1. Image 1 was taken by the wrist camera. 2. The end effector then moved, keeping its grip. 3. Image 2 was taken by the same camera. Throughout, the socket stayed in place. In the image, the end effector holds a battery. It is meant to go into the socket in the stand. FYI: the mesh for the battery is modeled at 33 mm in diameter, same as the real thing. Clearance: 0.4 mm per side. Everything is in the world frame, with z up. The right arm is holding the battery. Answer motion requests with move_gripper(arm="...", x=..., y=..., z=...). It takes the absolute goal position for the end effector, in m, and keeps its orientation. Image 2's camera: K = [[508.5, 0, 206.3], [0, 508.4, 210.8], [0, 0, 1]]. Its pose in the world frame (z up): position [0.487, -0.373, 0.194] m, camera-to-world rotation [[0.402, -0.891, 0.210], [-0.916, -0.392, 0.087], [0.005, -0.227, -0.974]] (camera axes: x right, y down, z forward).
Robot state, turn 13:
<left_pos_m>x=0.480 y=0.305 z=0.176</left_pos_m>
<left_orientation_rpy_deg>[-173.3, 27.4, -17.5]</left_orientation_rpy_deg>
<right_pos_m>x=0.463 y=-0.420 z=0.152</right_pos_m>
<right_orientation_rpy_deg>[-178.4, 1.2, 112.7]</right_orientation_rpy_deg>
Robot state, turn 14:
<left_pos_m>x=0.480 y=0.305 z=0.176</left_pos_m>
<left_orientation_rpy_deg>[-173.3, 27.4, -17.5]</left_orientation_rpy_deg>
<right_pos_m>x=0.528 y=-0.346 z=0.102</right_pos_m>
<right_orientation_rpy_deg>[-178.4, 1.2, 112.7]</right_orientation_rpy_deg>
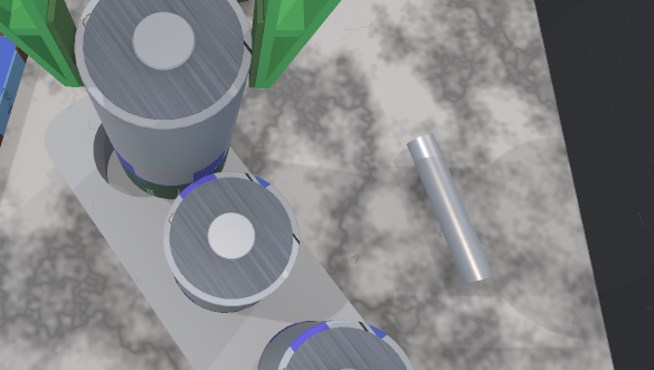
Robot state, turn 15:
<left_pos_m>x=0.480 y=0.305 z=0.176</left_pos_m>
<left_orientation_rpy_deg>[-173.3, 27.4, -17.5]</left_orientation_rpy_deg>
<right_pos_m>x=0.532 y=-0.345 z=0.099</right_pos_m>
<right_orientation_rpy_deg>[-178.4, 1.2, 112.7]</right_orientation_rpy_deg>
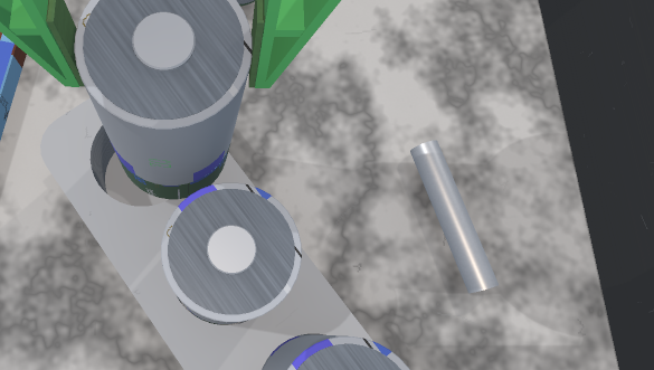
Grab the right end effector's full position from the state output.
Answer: x=0.532 y=-0.345 z=0.099
